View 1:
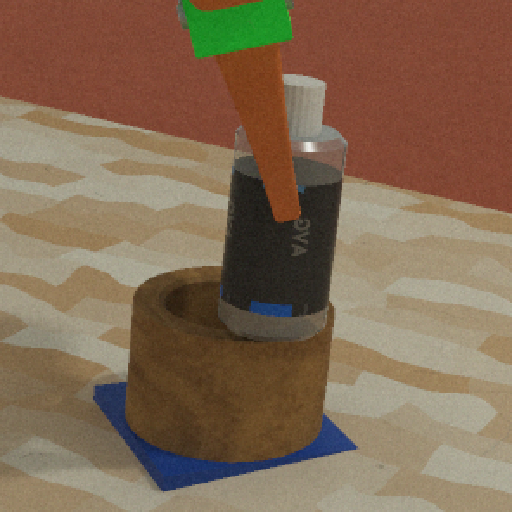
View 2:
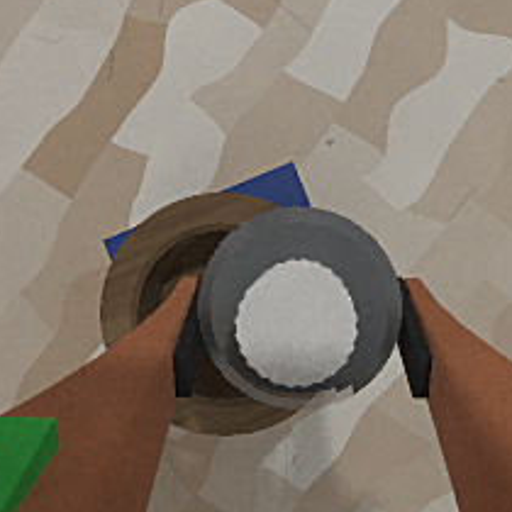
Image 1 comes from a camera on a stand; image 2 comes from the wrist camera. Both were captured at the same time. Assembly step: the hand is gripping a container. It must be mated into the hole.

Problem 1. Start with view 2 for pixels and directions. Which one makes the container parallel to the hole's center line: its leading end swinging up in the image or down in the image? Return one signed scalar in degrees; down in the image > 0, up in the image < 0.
-0.4
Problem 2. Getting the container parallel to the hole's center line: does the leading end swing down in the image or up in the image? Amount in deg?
up, 0.4 degrees
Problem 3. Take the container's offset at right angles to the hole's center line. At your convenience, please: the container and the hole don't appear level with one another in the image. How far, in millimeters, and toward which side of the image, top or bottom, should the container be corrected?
Toward the bottom, 9 mm
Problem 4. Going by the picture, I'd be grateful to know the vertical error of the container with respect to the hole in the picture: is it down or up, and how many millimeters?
Up, 9 mm
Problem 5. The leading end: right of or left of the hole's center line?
right
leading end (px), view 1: x=271, y=325
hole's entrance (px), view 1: x=235, y=301
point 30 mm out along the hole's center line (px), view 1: x=246, y=192
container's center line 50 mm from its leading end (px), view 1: x=292, y=132
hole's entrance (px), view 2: x=222, y=316
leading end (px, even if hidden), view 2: x=305, y=275
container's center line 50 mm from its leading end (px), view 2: x=299, y=310
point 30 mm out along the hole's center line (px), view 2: x=201, y=345
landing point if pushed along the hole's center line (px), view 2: x=305, y=275
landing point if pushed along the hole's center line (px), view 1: x=270, y=330
